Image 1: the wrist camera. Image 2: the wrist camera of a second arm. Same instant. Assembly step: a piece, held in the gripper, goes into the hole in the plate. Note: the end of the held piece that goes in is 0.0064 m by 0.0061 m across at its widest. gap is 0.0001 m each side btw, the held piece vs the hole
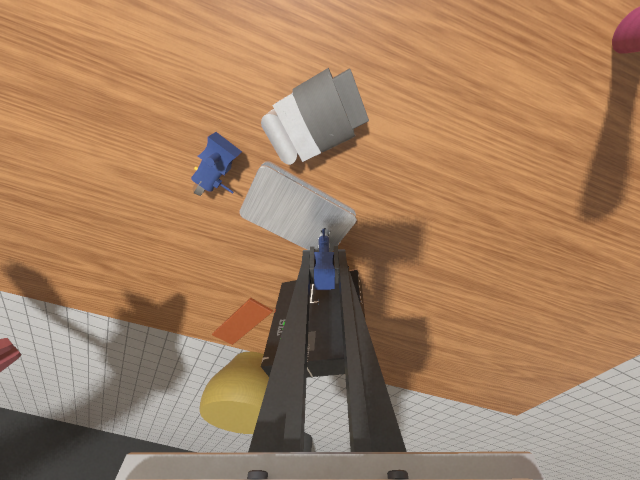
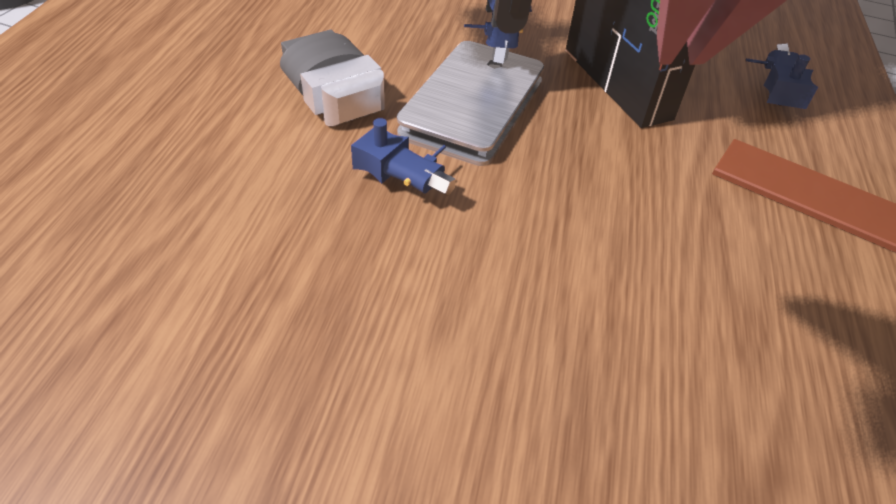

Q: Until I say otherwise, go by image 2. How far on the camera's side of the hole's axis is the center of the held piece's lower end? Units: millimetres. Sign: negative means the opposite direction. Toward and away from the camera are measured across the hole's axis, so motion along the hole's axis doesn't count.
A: +0.5

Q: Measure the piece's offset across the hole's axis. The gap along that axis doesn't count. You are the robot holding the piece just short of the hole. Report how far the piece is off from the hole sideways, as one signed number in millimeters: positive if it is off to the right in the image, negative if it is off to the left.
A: +1.5 mm

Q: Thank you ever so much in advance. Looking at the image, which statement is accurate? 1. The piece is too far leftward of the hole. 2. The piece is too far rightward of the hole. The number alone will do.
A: 2

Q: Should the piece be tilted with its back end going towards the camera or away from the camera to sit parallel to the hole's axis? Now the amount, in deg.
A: towards, 4°
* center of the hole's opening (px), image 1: (325, 232)
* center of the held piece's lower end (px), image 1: (323, 236)
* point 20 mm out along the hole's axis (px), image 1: (323, 252)
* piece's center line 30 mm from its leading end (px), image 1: (324, 272)
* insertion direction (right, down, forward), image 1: [0.06, -0.58, 0.81]
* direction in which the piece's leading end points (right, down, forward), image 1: [0.00, -0.64, 0.77]
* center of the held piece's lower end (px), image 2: (499, 59)
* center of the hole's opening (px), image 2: (494, 64)
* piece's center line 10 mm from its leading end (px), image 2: (503, 36)
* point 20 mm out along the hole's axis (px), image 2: (500, 18)
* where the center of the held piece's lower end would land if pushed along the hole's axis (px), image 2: (498, 65)
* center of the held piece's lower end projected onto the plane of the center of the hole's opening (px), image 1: (324, 234)

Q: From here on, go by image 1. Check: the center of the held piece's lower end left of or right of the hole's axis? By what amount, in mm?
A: left, 0.7 mm

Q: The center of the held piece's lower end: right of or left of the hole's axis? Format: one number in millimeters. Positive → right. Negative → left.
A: -0.7
